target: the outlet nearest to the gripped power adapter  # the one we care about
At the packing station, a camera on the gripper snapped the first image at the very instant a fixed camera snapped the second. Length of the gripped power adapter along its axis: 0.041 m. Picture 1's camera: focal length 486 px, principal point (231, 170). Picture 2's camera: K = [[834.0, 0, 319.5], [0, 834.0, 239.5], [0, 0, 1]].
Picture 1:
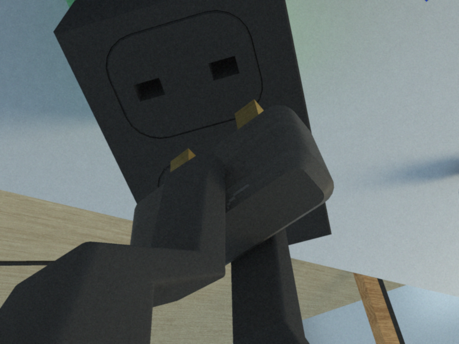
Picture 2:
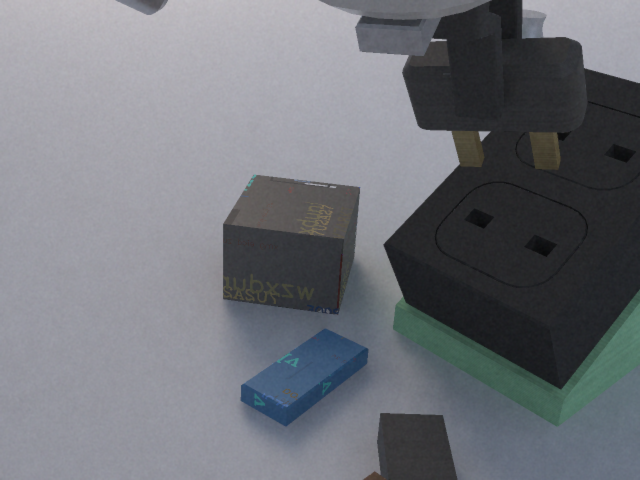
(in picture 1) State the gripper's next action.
Turn the gripped power adapter 23.3° clockwise, as seen from its rear end. Shift the gripped power adapter 6.8 mm to the left and 9.3 mm toward the viewer. Then slide it straight in.
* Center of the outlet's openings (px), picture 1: (186, 79)
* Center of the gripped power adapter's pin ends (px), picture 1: (215, 135)
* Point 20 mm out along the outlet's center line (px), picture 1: (187, 111)
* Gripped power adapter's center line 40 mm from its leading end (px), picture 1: (227, 235)
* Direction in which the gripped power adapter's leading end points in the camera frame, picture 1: [-0.09, -0.55, 0.83]
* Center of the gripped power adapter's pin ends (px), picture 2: (509, 164)
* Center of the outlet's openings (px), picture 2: (508, 231)
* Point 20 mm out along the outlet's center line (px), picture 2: (498, 185)
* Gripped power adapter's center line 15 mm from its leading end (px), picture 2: (502, 125)
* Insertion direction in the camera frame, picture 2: [0.30, 0.64, 0.71]
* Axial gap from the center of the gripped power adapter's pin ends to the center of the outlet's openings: 16.5 mm
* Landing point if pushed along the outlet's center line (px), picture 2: (517, 202)
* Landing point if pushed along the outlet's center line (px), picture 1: (212, 107)
